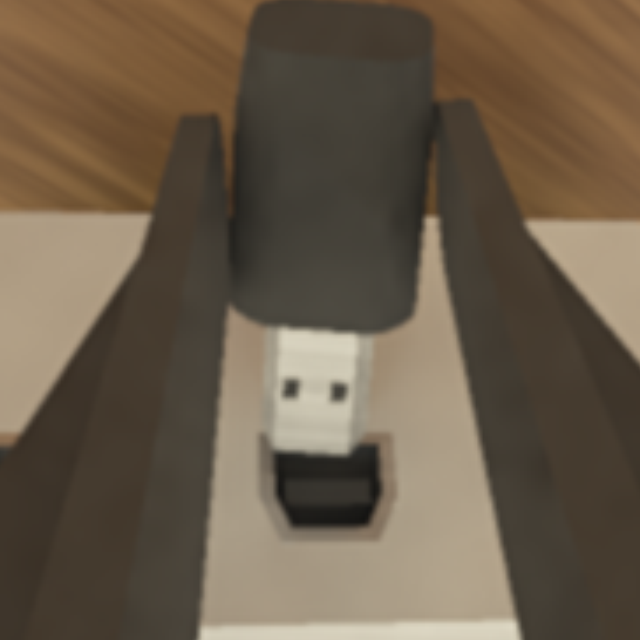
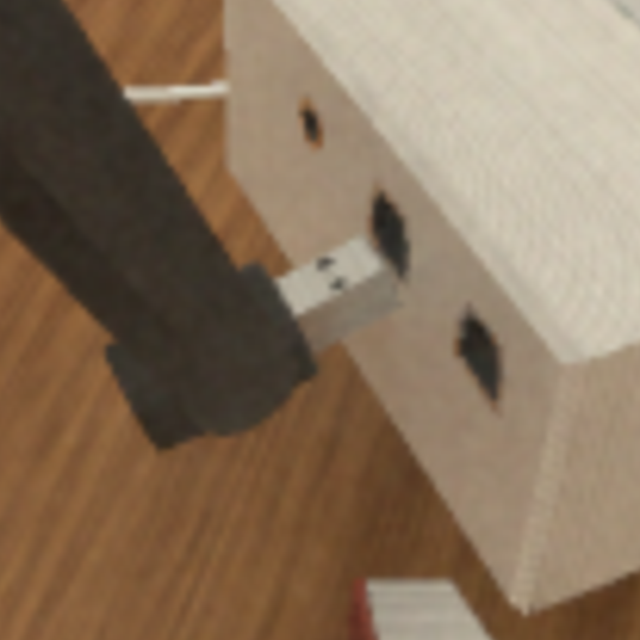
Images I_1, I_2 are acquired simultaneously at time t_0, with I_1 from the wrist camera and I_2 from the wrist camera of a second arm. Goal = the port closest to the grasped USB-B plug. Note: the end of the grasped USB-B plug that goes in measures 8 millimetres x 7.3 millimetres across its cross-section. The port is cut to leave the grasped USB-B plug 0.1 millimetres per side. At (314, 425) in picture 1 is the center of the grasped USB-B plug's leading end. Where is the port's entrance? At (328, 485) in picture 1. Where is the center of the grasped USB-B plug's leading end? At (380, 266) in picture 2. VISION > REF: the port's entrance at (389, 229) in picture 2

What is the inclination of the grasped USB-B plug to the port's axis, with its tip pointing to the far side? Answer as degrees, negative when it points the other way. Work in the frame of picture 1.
-18
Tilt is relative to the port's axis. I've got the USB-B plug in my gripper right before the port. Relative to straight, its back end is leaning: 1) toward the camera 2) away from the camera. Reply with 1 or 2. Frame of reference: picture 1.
2
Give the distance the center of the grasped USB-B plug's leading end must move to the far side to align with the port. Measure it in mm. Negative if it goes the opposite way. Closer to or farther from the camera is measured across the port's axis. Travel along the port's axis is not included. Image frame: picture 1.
-4
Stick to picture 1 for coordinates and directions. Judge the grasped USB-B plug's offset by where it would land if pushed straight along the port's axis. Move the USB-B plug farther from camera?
No
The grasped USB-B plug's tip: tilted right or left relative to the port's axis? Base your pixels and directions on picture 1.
Right
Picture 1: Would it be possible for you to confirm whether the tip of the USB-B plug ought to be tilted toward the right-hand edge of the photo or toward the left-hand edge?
It ought to be tilted toward the left-hand edge.
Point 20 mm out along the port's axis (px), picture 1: (349, 314)
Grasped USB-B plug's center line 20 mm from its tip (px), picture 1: (330, 195)
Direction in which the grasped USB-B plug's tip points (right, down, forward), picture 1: [-0.09, 0.91, 0.41]
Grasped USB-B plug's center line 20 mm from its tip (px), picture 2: (229, 348)
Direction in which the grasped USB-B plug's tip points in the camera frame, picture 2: [0.88, -0.47, 0.01]
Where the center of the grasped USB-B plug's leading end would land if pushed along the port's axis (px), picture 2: (390, 264)
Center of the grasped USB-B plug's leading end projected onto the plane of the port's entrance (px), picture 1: (312, 435)
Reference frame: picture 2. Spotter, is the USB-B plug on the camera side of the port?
No
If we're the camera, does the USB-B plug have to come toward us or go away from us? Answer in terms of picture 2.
toward us
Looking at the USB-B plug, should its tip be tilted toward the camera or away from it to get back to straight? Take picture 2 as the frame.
away
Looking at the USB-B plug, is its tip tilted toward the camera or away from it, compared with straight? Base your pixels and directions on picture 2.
toward
